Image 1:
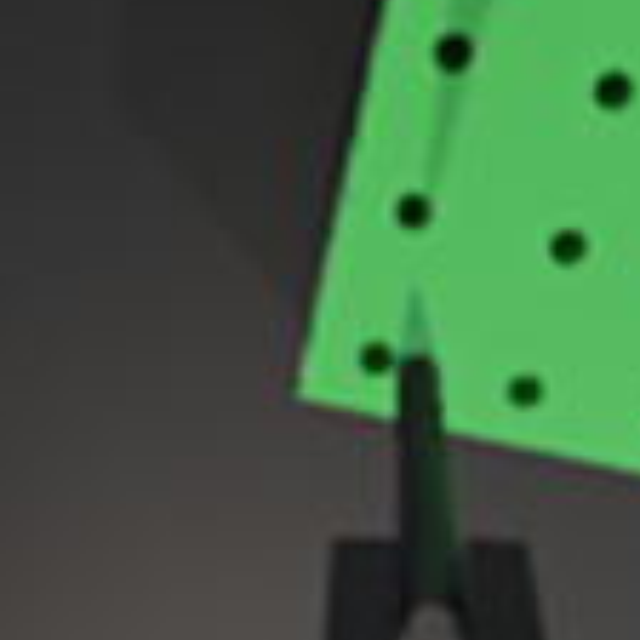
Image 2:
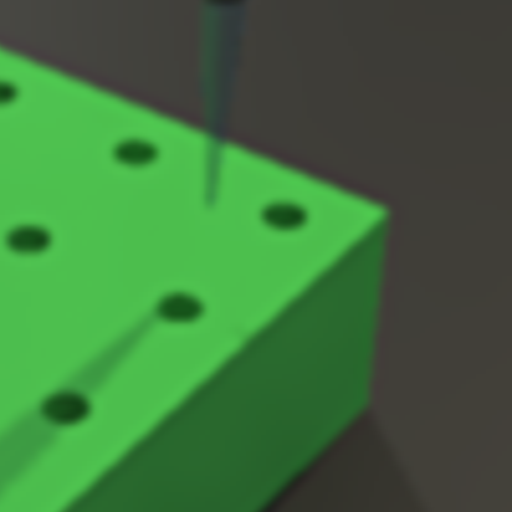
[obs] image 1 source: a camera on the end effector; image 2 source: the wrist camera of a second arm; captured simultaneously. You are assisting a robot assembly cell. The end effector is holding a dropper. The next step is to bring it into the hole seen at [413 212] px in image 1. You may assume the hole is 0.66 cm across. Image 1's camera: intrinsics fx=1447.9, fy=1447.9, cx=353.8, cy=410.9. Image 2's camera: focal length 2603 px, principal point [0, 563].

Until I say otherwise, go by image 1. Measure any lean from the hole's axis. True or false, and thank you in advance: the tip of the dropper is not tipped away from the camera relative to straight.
True

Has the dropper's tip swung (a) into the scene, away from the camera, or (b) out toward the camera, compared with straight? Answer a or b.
b

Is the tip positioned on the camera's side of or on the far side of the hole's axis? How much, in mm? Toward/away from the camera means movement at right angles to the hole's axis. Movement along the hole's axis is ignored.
far side, 10.3 mm

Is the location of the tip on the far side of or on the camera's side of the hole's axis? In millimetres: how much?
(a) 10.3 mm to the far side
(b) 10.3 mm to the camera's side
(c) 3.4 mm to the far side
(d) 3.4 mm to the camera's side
a
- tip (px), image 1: [414, 293]
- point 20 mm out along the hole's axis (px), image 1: [416, 246]
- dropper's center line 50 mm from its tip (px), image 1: [421, 426]
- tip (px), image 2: [210, 206]
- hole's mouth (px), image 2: [179, 308]
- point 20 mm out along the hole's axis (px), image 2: [184, 185]
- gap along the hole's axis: 9.6 mm
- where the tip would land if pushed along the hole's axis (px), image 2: [207, 264]
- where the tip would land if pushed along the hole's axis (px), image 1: [412, 275]

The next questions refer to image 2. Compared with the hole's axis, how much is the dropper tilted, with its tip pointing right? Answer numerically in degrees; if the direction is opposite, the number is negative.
-1

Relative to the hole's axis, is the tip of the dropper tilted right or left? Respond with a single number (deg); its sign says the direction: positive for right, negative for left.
-1

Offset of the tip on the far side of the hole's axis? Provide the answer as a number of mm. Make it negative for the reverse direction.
9.7

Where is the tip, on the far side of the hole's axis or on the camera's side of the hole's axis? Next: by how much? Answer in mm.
far side, 9.7 mm
